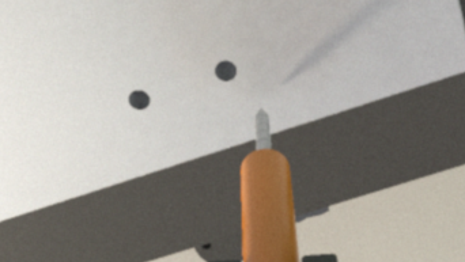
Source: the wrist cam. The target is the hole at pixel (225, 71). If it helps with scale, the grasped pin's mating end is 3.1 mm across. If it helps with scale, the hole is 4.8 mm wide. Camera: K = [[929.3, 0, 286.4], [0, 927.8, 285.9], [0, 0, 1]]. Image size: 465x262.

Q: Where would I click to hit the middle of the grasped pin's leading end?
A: (261, 108)
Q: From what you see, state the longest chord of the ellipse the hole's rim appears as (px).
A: 22 px
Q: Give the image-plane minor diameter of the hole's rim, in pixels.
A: 21 px
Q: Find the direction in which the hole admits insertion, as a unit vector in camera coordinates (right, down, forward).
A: [-0.05, -0.60, 0.80]
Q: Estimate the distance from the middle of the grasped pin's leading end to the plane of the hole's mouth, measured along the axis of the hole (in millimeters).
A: 3.2 mm
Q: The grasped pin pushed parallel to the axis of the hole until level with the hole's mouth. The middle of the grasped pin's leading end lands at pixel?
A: (260, 102)
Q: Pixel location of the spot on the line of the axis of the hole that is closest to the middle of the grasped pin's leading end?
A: (225, 77)
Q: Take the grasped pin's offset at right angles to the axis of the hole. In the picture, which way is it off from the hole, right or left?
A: right
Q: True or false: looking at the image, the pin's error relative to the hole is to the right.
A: True
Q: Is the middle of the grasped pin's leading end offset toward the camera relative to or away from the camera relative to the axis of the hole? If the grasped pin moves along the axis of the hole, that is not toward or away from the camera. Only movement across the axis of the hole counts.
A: away
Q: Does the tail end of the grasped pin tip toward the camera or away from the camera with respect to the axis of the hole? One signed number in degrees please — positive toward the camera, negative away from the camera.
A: 0
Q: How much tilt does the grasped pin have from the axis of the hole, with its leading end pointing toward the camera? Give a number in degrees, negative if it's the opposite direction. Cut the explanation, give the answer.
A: 0
